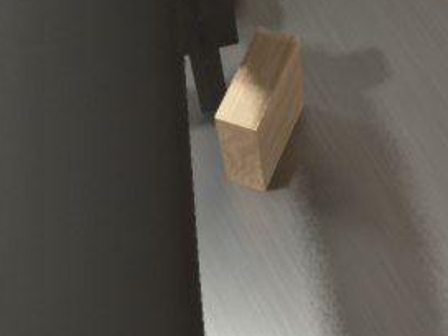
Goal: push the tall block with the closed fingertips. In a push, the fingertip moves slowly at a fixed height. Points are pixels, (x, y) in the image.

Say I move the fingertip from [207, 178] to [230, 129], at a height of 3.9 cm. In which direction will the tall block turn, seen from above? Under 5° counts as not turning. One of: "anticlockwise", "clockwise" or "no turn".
clockwise
